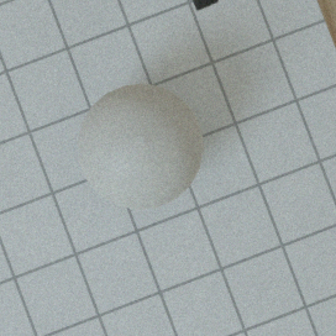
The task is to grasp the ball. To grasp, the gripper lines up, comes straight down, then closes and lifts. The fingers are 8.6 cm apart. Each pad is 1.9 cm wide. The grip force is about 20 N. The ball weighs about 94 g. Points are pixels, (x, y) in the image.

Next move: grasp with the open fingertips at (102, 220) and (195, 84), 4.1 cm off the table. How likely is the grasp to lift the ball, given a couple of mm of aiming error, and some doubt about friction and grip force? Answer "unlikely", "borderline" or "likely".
likely
